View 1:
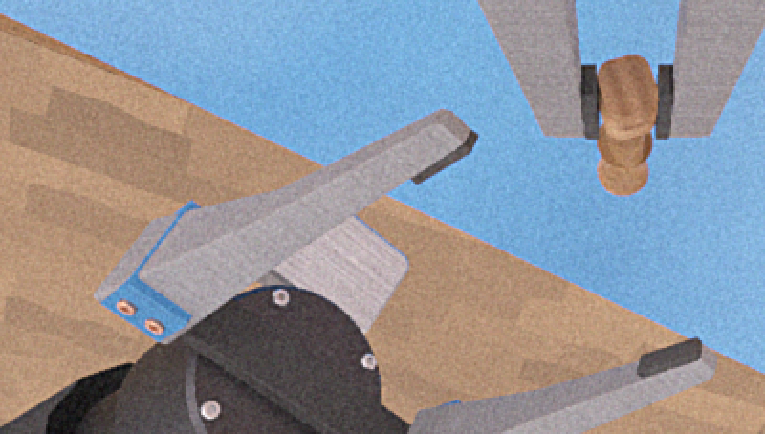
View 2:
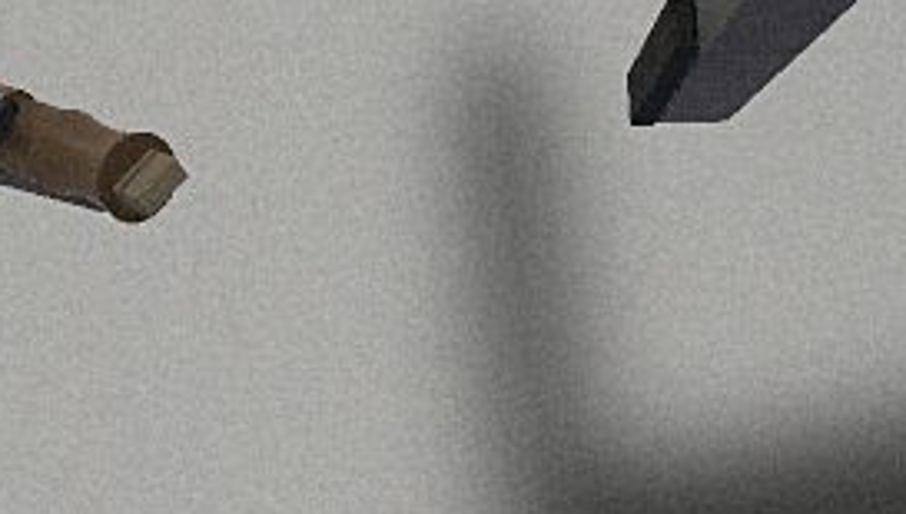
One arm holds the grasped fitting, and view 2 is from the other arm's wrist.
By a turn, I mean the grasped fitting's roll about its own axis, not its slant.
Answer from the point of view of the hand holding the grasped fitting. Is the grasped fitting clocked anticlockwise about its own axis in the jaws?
Yes

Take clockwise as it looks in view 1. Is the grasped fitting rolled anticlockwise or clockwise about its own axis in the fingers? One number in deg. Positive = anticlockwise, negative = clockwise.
+16

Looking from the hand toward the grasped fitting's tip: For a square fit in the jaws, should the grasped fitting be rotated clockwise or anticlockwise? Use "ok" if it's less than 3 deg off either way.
Clockwise

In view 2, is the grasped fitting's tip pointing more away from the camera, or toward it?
Toward

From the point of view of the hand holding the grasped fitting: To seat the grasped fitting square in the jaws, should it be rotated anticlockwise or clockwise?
Clockwise
